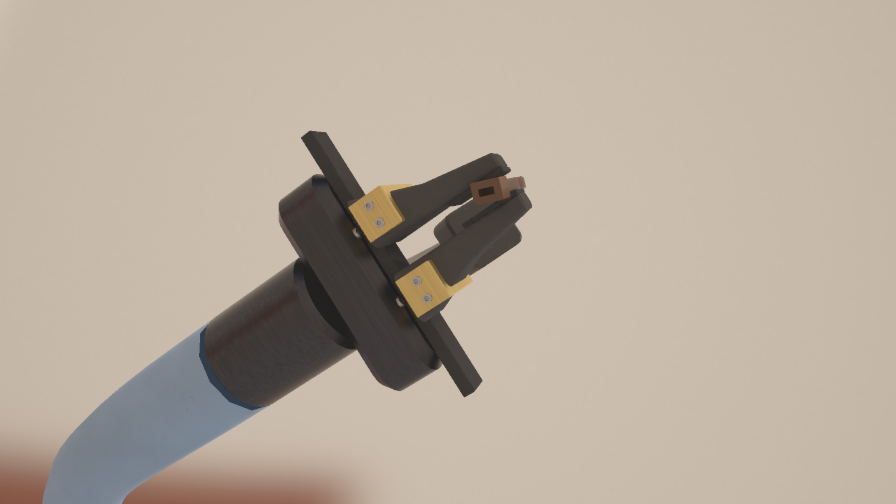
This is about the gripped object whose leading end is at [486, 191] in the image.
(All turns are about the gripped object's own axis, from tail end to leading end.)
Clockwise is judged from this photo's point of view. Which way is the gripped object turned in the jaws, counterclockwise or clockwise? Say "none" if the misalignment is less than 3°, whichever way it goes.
clockwise

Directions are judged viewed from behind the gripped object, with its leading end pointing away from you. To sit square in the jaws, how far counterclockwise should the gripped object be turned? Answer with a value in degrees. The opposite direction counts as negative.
-21
